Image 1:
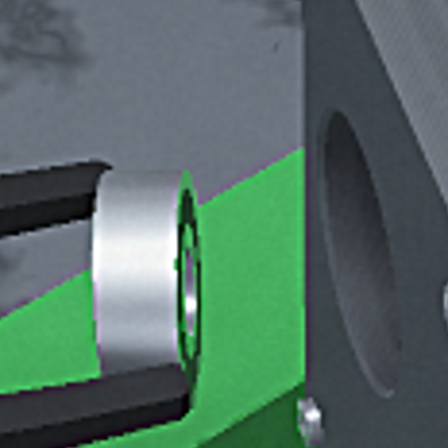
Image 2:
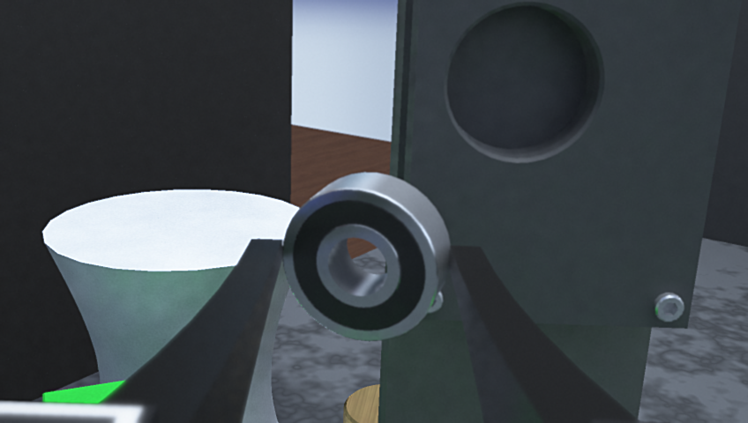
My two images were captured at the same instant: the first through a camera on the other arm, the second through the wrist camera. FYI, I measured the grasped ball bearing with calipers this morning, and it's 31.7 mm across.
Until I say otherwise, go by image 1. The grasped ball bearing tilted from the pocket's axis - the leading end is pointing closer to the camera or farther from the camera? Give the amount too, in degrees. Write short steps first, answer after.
If it were straight, the grasped ball bearing would be seen about 82° from end-on
It's seen about 97° from end-on
Its tail end leans 97 - 82 = 15° farther from the camera, so its leading end points closer to the camera
Answer: 15 deg closer
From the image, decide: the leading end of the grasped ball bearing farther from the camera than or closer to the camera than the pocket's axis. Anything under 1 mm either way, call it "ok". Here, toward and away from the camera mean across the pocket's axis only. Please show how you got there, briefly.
Image 1: leading end at (189, 291), pocket at (357, 254)
Image 2: leading end at (374, 247), pocket at (524, 84)
Let g be the gap along the axis, d the offset away from image 1's camera, and s the offset downward in image 1
s ≈ 0.2 mm
In image 1 it looks 23.3 mm out along the axis: 0.98 g + 0.22 d = 23.3
In image 2 it looks 43.2 mm across the axis (down is positive): 0.97 d + 0.24 s = 43.2
Solving: g = 13.8 mm, d = 44.5 mm
Answer: Farther
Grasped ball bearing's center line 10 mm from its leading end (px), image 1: (116, 291)
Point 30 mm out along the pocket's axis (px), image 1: (109, 306)
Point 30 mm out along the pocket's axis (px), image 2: (558, 106)
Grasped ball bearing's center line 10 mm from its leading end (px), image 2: (358, 265)
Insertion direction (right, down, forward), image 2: [0.00, -0.27, 0.96]
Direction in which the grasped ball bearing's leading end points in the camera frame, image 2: [0.32, -0.30, 0.90]
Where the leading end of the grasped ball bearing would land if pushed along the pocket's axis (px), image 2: (374, 226)
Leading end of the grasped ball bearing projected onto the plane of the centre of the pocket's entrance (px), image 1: (288, 270)
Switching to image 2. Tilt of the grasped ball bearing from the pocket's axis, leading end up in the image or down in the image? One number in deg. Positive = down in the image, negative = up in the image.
-2
